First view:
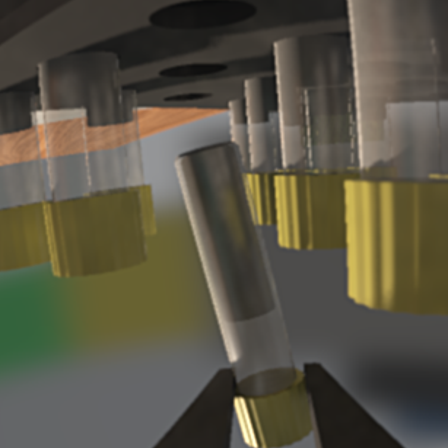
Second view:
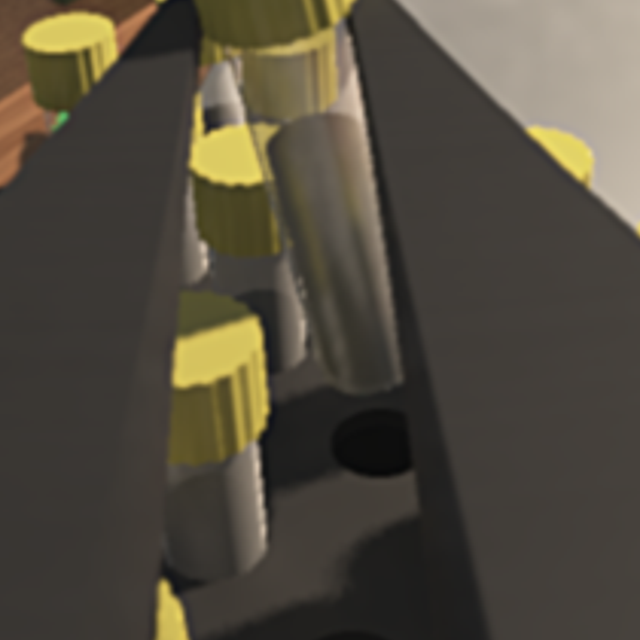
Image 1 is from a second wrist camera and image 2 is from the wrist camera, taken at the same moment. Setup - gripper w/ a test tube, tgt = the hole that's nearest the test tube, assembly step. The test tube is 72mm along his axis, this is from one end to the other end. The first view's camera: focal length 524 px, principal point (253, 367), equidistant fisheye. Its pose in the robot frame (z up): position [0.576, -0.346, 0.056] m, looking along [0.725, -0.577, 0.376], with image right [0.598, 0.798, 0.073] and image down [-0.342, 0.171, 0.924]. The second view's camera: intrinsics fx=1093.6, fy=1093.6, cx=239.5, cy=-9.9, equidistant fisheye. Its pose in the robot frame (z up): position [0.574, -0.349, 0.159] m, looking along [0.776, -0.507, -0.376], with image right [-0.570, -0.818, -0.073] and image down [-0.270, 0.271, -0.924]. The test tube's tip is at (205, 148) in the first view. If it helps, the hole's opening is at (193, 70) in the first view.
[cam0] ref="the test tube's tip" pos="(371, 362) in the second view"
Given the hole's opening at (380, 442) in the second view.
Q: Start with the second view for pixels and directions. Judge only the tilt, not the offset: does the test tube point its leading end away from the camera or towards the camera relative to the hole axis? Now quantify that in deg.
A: 3° away

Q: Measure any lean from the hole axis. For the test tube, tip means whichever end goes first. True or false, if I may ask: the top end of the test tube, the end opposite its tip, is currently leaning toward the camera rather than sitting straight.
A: True

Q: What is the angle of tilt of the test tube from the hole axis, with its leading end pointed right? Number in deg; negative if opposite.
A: 10

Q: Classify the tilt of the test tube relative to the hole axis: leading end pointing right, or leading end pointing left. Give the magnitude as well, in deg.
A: 10° right

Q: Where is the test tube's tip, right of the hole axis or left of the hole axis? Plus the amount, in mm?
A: 1.4 mm left

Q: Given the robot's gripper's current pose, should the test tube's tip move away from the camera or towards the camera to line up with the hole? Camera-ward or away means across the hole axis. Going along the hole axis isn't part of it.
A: Away

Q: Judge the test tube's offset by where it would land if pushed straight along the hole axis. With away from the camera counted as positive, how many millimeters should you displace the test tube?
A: 1.9 mm
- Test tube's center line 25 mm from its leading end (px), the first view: (233, 253)
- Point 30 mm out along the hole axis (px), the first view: (203, 196)
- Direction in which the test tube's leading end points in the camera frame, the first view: [-0.25, -0.91, -0.33]
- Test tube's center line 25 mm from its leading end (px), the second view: (337, 230)
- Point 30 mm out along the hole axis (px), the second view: (380, 296)
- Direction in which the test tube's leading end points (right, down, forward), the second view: [0.25, 0.89, 0.39]
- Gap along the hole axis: 19.1 mm
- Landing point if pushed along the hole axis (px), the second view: (371, 451)
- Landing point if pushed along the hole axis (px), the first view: (198, 68)

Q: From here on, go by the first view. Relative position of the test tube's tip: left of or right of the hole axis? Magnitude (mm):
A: 1.3 mm right

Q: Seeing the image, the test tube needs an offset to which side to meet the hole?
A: The left
